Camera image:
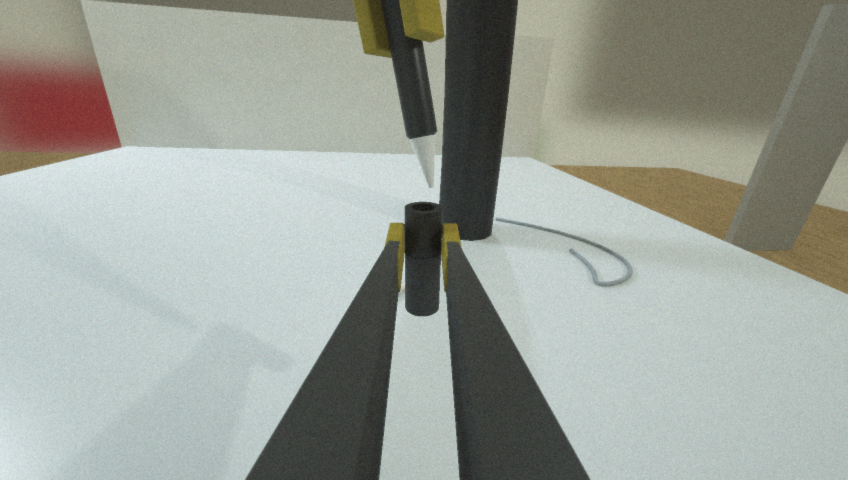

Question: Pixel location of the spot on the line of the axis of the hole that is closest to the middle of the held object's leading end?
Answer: (424,180)

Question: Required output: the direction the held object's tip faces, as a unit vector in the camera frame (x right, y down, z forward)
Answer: [0.18, 0.95, 0.26]

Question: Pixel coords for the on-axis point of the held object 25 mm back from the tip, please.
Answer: (418,114)

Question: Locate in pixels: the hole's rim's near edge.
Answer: (423,210)

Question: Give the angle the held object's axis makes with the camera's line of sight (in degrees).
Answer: 83

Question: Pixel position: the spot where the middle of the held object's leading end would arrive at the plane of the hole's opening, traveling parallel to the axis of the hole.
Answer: (430,216)

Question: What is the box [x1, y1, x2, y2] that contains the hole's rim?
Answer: [411, 203, 435, 210]

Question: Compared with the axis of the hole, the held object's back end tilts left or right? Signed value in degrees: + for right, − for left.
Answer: -11

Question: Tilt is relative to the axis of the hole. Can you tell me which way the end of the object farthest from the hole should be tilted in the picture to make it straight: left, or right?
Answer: Right

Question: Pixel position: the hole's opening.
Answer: (423,207)

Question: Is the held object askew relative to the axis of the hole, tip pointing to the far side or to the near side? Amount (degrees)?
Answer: 8° to the near side

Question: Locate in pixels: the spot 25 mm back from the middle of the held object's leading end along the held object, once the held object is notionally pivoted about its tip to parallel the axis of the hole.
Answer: (433,112)

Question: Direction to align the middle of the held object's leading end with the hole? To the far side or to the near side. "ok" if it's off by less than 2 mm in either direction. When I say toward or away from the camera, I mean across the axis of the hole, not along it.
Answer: far side

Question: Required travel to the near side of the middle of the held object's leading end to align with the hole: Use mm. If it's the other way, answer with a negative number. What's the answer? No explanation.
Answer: -11

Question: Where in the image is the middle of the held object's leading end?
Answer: (431,187)

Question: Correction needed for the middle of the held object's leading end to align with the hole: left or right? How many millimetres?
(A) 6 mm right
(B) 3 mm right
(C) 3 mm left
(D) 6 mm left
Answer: C

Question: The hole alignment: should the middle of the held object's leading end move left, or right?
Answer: left
